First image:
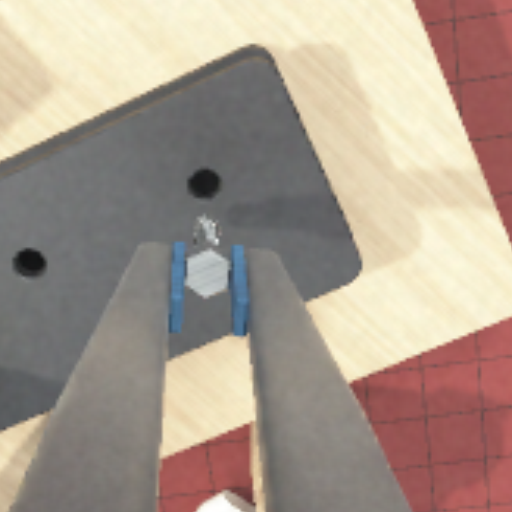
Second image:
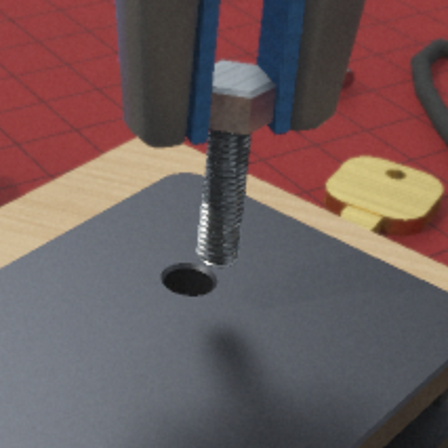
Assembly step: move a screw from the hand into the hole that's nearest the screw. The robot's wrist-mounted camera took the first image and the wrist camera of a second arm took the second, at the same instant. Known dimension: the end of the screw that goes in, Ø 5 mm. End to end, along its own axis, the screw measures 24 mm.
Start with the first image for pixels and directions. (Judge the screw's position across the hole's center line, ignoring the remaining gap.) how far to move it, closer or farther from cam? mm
closer, 5.8 mm
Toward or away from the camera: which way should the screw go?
Toward the camera
